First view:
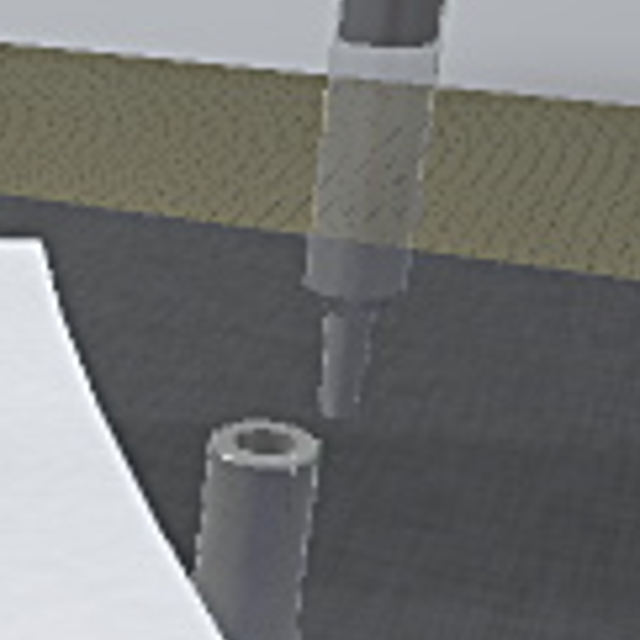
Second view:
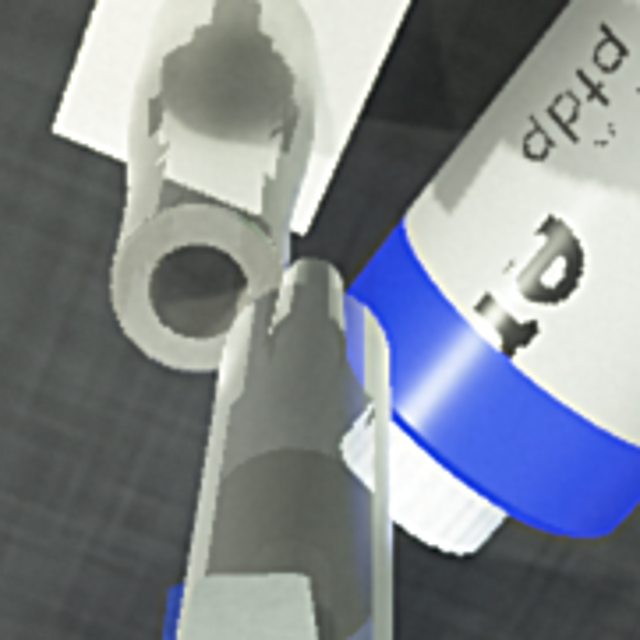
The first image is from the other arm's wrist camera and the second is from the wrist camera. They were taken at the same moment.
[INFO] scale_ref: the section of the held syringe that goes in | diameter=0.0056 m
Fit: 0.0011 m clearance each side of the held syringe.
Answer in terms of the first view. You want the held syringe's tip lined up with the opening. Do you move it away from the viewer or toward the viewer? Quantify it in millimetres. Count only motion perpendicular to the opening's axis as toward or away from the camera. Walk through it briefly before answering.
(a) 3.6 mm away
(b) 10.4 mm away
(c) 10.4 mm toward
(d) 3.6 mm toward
The first view: tip at (338, 410), opening at (265, 442)
The second view: tip at (311, 287), opening at (198, 292)
Let g be the gap along the axis, d the offset away from the first view's camera, and s the offset to the right in the first view
s ≈ 8.2 mm
In the first view it looks 4.5 mm out along the axis: 0.92 g + 0.39 d - 0.01 s = 4.5
In the second view it looks -1.6 mm out along the axis: 0.38 g - 0.92 d + 0.05 s = -1.6
Solving: g = 3.5 mm, d = 3.6 mm
Answer: d

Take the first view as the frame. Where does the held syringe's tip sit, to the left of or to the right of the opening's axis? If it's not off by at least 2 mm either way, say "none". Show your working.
Tip at (338, 410), opening at (265, 442)
Gap along the axis ≈ 3.4 mm
Pushed straight in, it lands at (333, 437)
Its miss has a component of 67.0 px to the right
Scale that way ≈ 8.15 px/mm
Offset = 67.0 / 8.15 = 8.2 mm
Answer: Right

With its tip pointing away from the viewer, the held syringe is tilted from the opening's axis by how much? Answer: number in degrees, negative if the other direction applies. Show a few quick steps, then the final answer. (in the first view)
If it were straight, the held syringe would be seen about 68° from end-on
It's seen about 70° from end-on
Its tail end leans 70 - 68 = 2° away from the viewer, so its tip points toward the viewer
Answer: -2

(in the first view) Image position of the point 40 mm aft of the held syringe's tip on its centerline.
(385, 55)

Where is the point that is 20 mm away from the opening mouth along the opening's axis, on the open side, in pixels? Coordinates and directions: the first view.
(286, 280)

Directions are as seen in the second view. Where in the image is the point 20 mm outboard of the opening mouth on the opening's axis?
(183, 401)

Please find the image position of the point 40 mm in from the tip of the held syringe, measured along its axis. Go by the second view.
(294, 518)

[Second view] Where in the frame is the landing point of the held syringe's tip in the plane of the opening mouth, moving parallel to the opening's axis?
(312, 270)

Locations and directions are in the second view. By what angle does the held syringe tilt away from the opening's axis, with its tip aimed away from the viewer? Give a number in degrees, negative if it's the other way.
2

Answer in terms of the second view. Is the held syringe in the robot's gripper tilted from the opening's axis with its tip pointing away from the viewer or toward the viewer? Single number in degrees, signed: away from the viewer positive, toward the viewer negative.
2
